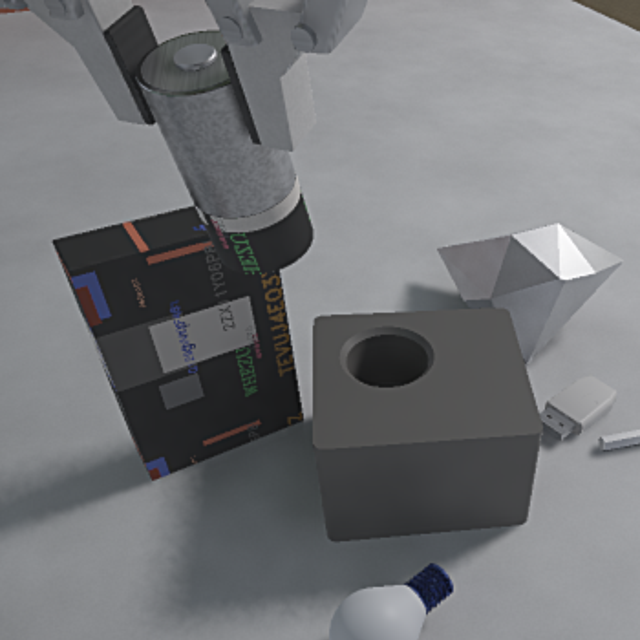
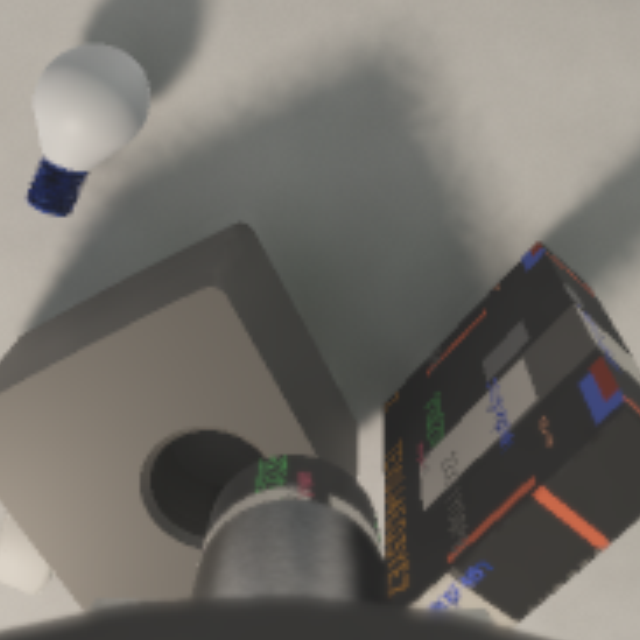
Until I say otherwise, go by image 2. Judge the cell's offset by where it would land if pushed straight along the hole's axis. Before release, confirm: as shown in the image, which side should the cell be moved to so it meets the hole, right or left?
Left
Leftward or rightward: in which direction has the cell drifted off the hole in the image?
Rightward
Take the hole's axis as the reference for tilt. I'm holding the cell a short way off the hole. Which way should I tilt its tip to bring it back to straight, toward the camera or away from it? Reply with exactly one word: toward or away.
toward
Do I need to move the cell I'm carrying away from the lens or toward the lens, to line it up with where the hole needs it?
I need to move it away from the lens.
